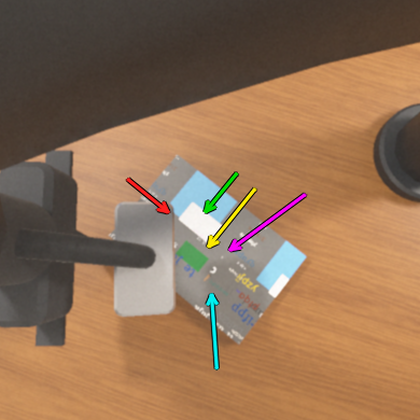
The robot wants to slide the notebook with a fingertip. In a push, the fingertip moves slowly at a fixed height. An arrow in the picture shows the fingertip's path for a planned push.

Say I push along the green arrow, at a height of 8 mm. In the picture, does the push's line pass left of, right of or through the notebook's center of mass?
Left of it

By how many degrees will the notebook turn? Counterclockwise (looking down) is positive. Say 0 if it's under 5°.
12
